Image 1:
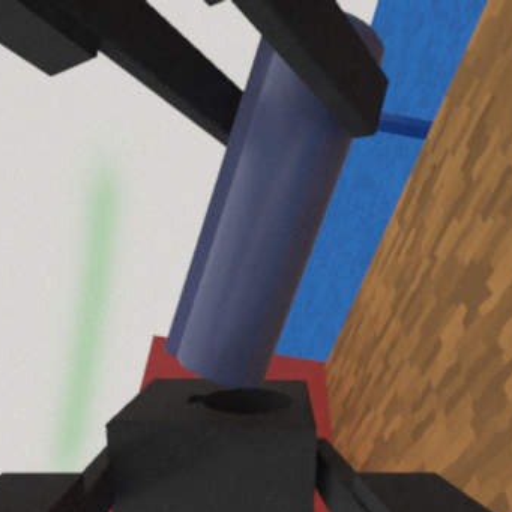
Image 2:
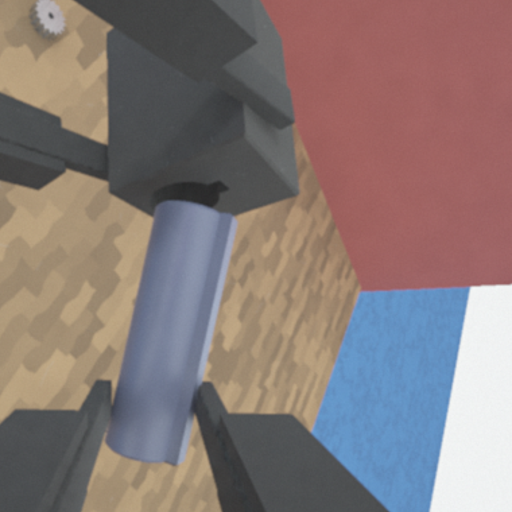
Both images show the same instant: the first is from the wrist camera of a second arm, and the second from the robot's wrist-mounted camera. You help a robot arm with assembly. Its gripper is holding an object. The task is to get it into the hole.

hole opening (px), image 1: [246, 400]
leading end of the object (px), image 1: [218, 373]
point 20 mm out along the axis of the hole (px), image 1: [246, 321]
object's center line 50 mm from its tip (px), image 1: [292, 159]
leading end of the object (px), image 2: [191, 211]
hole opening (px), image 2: [184, 200]
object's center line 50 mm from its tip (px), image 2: [155, 371]
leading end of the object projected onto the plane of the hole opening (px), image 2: [189, 186]
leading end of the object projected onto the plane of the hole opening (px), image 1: [219, 407]

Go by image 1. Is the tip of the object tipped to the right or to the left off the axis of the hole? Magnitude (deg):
left, 19.4°

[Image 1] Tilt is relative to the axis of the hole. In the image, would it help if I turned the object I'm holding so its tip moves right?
Yes

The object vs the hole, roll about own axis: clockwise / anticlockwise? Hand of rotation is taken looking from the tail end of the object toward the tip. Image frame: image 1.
clockwise

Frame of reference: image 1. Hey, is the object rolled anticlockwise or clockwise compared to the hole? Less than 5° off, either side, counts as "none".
clockwise

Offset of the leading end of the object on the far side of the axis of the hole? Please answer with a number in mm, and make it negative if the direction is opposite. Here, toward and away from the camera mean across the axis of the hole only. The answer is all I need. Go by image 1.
-6

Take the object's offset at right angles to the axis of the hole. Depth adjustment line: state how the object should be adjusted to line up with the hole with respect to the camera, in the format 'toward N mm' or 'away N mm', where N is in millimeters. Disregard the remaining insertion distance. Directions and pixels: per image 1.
away 6 mm

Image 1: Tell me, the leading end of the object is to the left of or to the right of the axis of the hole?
left

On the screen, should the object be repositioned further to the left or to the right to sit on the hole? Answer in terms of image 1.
It should be repositioned further to the right.
